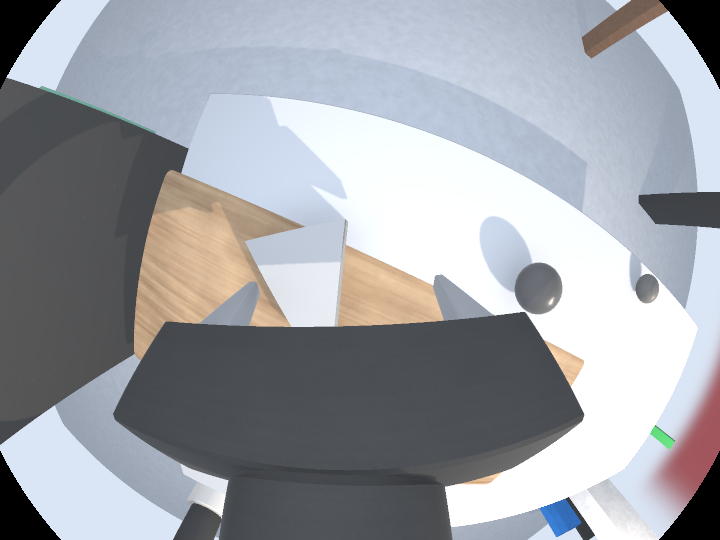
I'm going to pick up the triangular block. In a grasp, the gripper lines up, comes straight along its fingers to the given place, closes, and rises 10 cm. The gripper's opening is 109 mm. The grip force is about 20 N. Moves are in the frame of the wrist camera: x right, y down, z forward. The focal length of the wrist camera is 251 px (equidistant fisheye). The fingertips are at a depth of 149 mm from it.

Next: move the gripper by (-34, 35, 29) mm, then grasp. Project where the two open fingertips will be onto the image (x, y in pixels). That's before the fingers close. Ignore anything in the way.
(235, 329) and (375, 329)

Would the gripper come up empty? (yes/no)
no

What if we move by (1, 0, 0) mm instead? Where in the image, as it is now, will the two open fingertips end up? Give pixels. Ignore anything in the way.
(259, 287) and (434, 281)

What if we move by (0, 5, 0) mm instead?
(258, 295) and (433, 289)

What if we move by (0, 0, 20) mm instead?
(269, 285) and (425, 279)

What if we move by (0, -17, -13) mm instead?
(249, 260) and (440, 253)

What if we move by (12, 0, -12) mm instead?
(269, 289) and (458, 282)

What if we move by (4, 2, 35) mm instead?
(281, 286) and (425, 281)

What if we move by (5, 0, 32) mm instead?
(280, 285) and (427, 280)

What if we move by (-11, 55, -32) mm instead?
(226, 386) and (425, 389)
